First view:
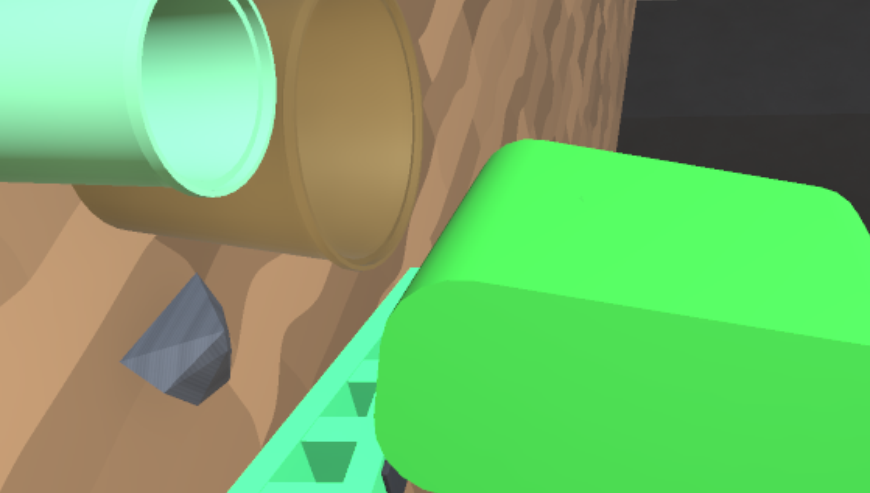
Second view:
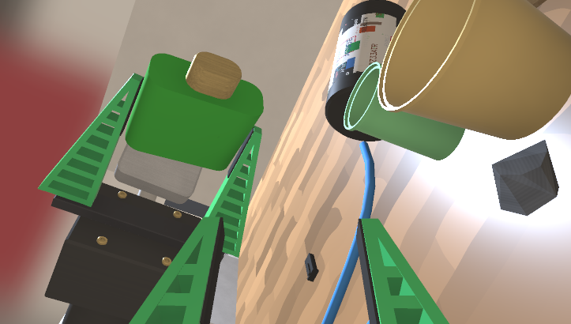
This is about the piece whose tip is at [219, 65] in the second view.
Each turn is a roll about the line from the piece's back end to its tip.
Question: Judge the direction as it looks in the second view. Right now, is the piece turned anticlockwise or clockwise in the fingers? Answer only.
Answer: Anticlockwise
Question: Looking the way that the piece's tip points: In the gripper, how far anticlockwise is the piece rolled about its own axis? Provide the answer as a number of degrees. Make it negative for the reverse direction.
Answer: -10
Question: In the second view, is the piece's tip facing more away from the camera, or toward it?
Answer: Toward
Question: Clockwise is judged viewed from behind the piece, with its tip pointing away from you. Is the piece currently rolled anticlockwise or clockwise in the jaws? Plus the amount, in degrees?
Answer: 10° clockwise
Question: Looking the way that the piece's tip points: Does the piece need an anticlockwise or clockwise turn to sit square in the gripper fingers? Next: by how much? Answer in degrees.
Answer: 10° anticlockwise
